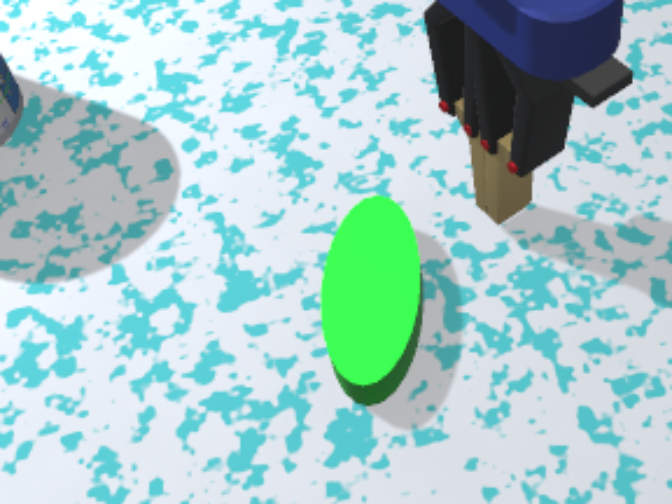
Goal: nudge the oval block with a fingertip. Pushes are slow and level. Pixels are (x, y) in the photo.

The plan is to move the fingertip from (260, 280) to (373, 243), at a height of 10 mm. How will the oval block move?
It slides, and turns clockwise by about 30° (seen from above).
